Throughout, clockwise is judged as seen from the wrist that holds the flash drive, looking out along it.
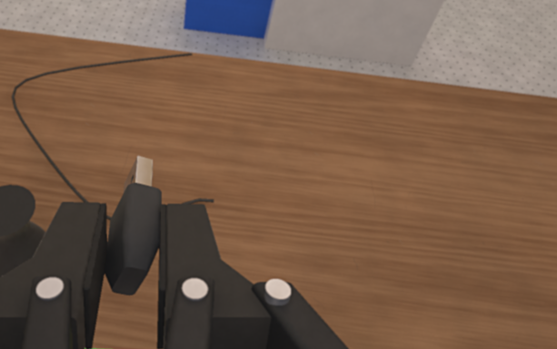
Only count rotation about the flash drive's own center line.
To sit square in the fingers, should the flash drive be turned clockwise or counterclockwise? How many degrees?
counterclockwise, 19 degrees
